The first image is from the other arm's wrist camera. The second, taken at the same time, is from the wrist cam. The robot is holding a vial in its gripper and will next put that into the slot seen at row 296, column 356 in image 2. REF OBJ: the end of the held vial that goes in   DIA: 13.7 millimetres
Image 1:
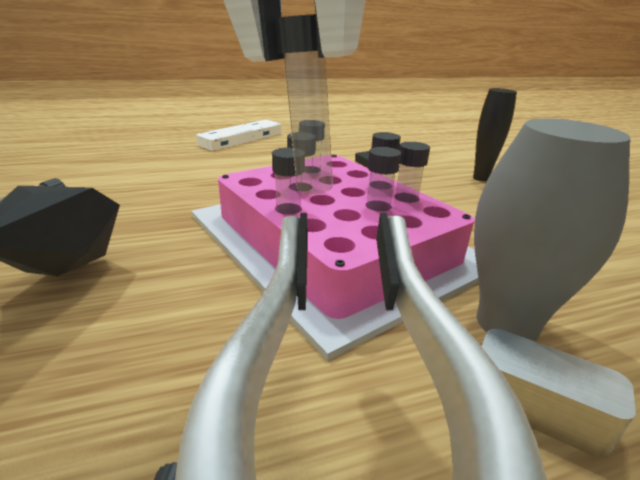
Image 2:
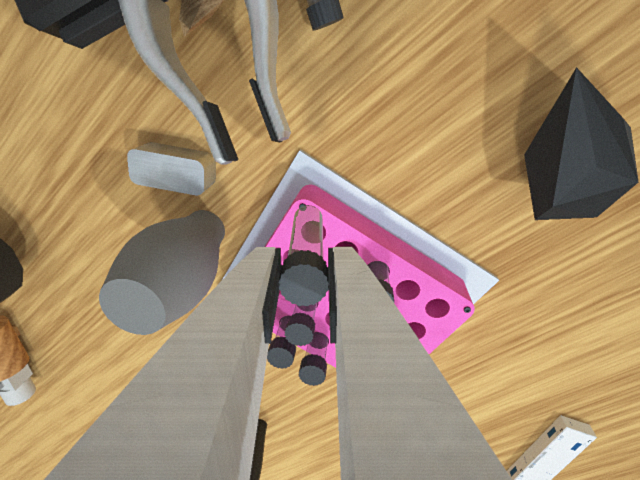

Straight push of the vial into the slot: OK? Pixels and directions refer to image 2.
No. Swing the vial's rear end 6.9° left, pivoting on its tip. Move the vial 32.7 mm right and 66.4 mm away from the camera. Then slide it straight in.
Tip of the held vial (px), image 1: (315, 188)
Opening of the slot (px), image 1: (322, 199)
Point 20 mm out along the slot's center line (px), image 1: (323, 167)
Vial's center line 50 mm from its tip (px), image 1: (303, 42)
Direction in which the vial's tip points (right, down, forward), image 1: [0.07, 0.89, 0.45]
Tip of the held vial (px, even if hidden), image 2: (308, 217)
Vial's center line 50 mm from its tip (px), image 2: (304, 274)
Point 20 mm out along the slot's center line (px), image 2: (354, 316)
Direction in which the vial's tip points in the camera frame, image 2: [0.00, -0.46, 0.89]
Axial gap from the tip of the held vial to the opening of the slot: 37.5 mm
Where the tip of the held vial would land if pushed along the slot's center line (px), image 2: (318, 191)
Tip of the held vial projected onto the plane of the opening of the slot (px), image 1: (312, 270)
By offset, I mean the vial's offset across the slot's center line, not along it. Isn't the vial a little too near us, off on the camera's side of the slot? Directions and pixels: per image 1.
Yes
